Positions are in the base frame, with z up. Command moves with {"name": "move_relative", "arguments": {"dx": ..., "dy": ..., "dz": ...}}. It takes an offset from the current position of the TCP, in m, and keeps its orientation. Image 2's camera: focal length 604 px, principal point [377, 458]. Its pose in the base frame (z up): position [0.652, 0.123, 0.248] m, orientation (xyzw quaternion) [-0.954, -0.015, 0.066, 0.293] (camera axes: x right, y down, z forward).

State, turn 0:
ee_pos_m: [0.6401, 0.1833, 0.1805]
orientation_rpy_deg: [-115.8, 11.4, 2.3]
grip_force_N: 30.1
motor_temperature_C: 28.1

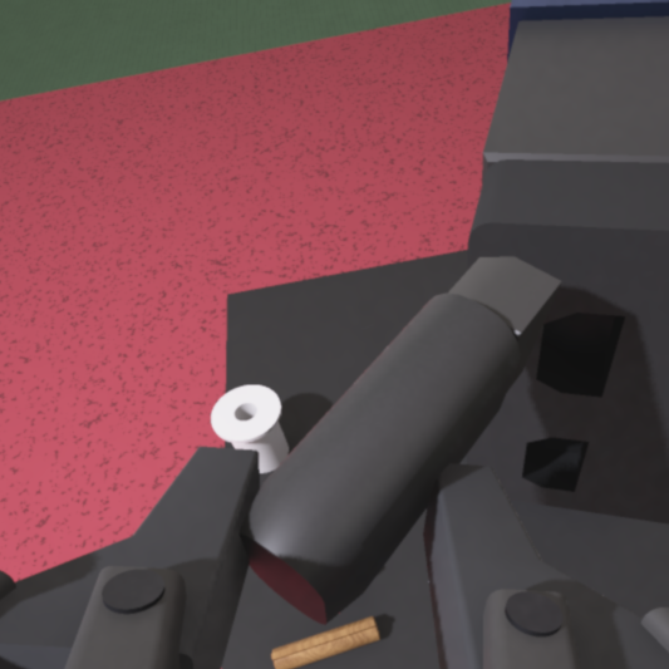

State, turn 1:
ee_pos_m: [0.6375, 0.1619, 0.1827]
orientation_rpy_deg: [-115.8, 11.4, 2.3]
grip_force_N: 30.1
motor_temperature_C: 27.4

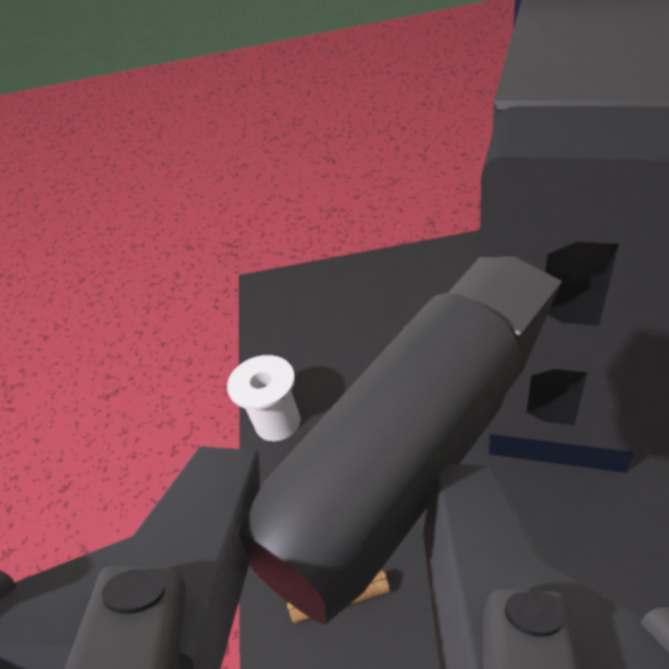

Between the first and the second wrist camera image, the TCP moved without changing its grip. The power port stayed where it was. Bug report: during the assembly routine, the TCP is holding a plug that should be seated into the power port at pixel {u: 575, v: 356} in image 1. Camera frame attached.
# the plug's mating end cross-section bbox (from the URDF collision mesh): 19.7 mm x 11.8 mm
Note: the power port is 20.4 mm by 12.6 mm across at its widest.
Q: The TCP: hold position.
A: {"name": "move_relative", "arguments": {"dx": 0.0000, "dy": 0.0000, "dz": 0.0000}}

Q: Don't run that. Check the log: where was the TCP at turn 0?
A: [0.6401, 0.1833, 0.1805]
